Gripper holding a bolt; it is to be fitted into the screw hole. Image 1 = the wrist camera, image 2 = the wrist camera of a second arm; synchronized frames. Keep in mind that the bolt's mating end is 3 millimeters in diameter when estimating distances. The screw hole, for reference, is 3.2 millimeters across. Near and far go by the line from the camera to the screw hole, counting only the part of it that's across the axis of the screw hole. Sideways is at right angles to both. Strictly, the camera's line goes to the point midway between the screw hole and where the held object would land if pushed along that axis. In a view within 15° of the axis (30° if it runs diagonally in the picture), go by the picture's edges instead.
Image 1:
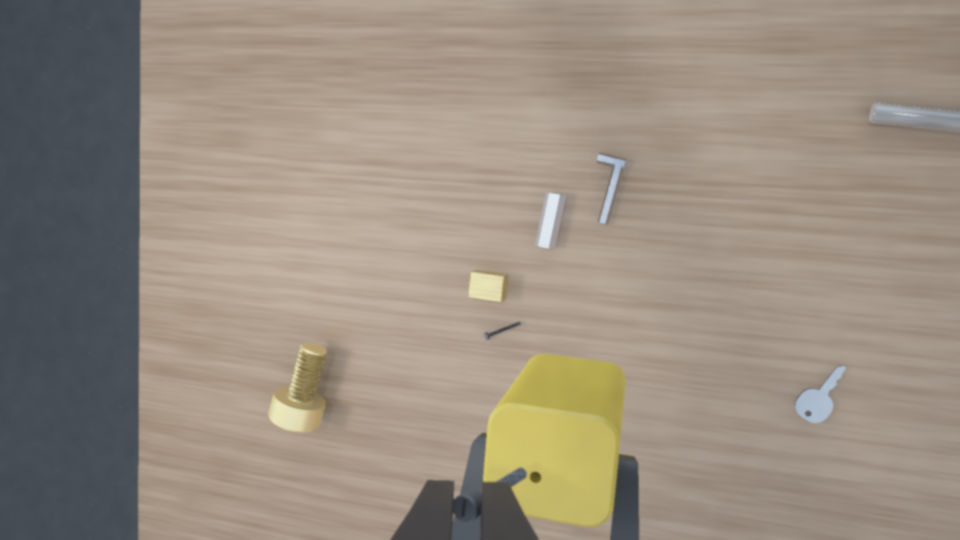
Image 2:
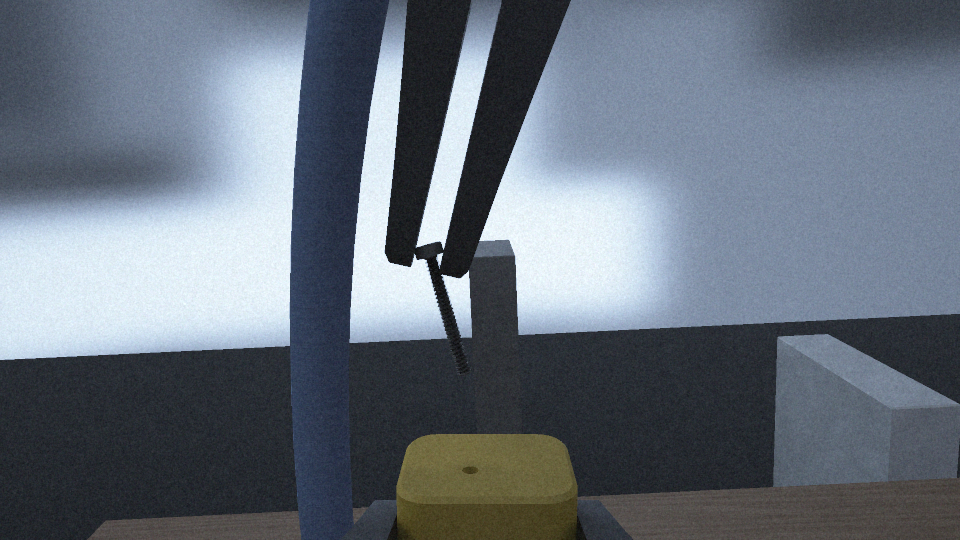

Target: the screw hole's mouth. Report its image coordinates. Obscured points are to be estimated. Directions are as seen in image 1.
[535, 477]
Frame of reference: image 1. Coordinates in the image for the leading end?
[521, 473]
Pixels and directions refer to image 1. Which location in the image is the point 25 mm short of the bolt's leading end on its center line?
[469, 505]
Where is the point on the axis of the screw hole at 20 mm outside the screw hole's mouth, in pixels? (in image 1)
[522, 510]
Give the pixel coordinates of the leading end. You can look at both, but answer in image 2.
[464, 373]
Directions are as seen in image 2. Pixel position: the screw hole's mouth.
[470, 470]
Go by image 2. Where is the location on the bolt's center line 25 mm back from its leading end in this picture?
[430, 255]
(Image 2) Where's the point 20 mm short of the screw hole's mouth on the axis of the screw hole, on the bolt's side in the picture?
[469, 372]
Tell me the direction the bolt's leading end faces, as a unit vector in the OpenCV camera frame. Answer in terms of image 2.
[0.27, 0.96, 0.10]
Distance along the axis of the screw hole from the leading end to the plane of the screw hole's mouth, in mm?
17 mm
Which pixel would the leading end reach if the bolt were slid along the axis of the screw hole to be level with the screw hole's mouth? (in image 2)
[465, 453]
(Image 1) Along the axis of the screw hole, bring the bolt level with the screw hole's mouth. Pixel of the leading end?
[533, 447]
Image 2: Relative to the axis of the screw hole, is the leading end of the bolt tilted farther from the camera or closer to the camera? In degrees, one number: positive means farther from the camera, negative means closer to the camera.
-4
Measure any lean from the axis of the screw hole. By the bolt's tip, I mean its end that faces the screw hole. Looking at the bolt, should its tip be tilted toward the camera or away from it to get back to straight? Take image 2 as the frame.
away
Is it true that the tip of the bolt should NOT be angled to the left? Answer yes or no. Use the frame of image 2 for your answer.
no
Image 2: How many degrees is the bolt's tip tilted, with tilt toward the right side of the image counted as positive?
16°
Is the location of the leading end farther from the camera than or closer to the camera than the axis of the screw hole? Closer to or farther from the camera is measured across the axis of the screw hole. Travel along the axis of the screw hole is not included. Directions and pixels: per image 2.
farther
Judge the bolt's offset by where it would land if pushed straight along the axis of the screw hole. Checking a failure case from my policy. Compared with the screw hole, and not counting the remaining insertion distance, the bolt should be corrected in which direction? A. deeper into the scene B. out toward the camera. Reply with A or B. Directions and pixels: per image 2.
B
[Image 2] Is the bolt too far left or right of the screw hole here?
left
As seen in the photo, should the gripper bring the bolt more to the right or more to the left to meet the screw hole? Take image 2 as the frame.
It should bring it more to the right.
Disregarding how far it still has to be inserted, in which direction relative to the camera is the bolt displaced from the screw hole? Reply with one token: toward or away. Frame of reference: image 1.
toward
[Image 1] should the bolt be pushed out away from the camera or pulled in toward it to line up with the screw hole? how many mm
pushed out away from the camera, 7 mm
